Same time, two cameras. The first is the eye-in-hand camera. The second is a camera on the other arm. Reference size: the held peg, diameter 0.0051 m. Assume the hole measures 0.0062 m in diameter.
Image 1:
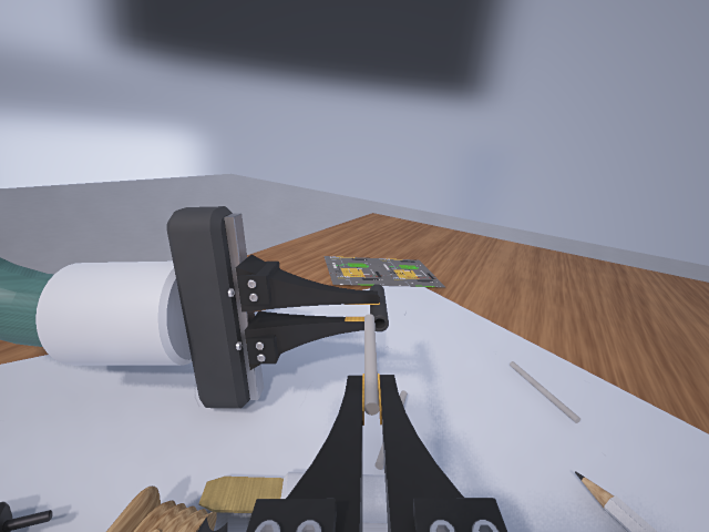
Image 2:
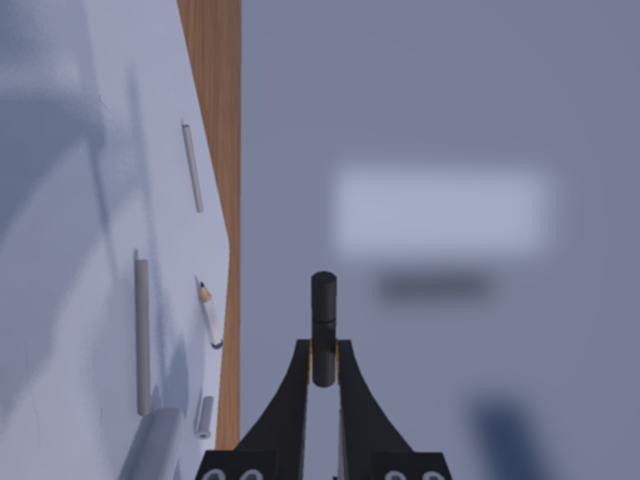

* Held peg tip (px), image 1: (369, 318)
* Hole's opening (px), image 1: (379, 324)
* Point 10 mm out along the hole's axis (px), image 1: (380, 332)
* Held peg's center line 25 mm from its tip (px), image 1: (370, 342)
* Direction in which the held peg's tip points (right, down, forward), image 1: [0.03, -0.30, 0.95]
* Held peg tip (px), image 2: (344, 411)
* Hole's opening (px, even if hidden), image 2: (323, 379)
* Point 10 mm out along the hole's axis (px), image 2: (323, 397)
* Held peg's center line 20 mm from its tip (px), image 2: (343, 445)
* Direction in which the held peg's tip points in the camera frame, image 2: [0.00, -0.94, -0.33]
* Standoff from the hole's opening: 12.0 mm
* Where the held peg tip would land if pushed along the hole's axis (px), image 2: (345, 389)
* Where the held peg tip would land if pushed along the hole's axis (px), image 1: (369, 308)
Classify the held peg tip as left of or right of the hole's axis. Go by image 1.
Left
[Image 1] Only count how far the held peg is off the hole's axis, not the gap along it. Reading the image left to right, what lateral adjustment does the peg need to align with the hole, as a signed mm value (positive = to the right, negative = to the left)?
+5.3 mm
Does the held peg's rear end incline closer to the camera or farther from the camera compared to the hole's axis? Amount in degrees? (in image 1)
0°
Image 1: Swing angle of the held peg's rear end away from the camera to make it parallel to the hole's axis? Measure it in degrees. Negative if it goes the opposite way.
0
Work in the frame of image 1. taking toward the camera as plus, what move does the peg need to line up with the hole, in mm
-9.4 mm
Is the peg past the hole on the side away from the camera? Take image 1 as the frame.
No
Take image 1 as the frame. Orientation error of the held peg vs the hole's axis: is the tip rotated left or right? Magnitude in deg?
0°
